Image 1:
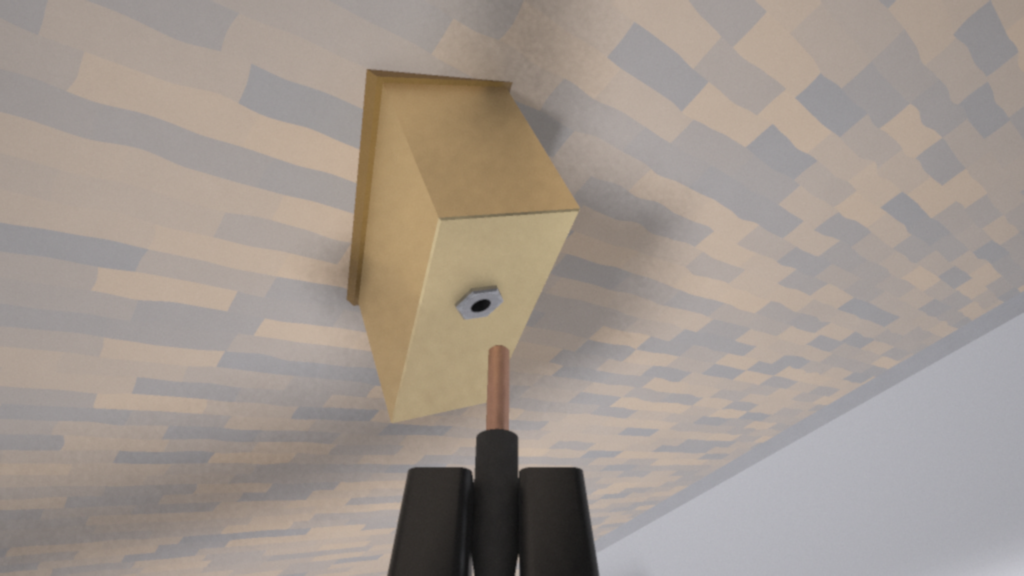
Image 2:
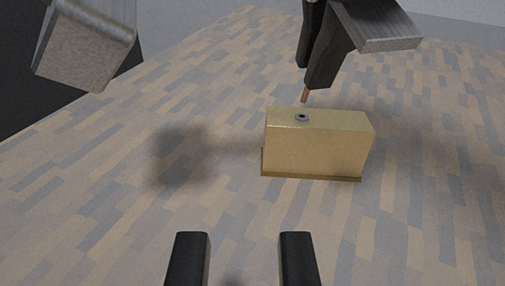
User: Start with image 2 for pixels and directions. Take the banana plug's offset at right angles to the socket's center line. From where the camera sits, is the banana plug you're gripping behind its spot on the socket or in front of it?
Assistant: In front

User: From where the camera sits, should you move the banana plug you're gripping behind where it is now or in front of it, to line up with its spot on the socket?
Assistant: Behind

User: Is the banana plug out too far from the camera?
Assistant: No

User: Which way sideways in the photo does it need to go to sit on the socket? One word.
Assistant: right

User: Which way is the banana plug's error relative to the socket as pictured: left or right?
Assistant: Left

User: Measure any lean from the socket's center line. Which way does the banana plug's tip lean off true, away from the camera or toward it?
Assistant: Away

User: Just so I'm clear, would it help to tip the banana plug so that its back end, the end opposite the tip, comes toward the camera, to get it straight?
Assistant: No

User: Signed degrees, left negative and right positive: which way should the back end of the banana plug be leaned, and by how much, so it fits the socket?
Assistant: -6°
